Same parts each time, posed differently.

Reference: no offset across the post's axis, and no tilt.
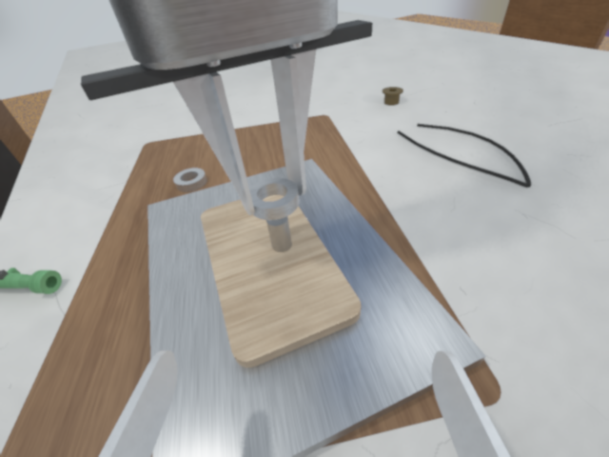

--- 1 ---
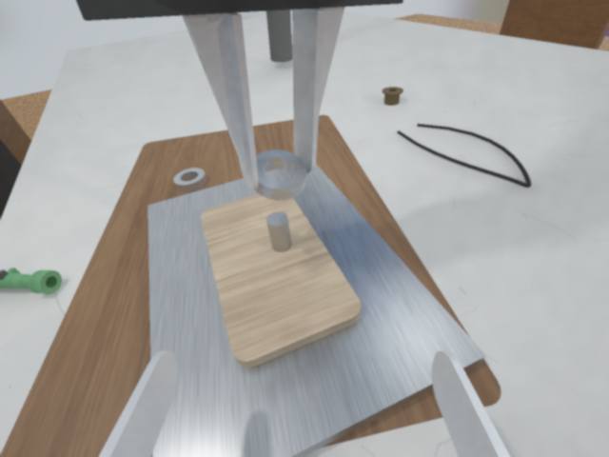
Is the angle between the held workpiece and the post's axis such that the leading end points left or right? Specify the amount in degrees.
11° left
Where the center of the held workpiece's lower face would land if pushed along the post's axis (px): [284, 220]
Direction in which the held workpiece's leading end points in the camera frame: [-0.15, 0.59, 0.80]
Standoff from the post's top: 29.4 mm

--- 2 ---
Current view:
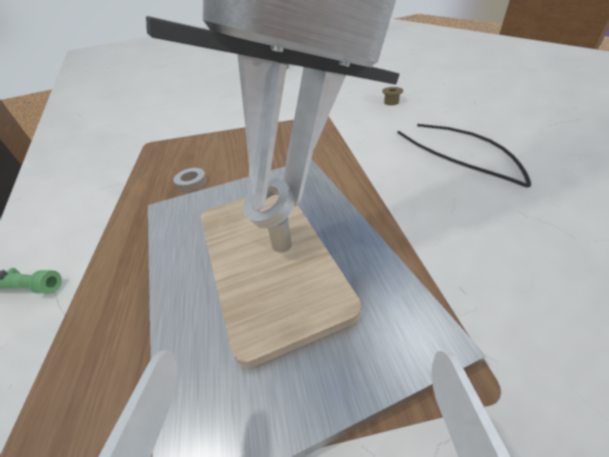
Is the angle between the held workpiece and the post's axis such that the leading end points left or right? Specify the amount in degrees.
22° right
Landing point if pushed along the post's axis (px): [275, 220]
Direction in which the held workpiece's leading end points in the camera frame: [0.41, 0.51, 0.76]
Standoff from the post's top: 10.4 mm

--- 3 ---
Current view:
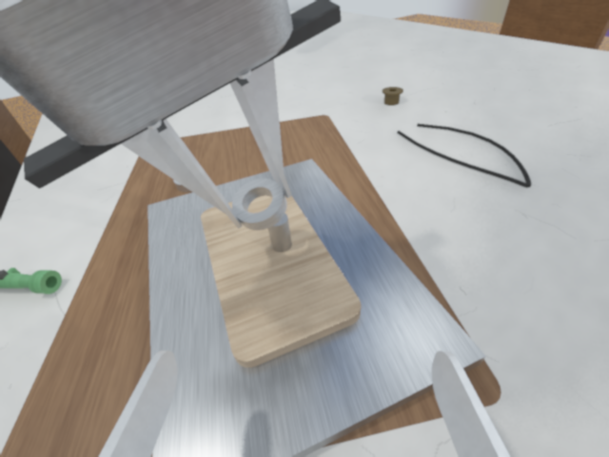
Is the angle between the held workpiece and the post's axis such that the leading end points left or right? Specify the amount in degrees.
11° right
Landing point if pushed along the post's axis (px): [265, 224]
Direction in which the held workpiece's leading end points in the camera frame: [0.20, 0.49, 0.85]
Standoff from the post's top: 12.6 mm

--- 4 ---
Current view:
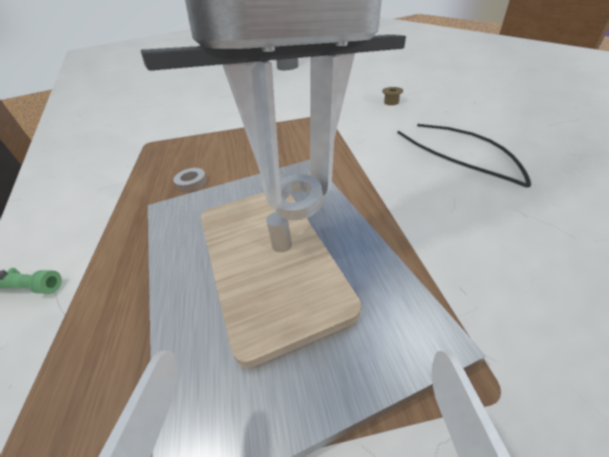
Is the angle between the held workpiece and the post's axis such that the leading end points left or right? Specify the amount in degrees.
6° right
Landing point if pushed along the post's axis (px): [300, 214]
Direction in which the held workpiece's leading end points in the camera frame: [0.17, 0.62, 0.76]
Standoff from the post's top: 10.0 mm
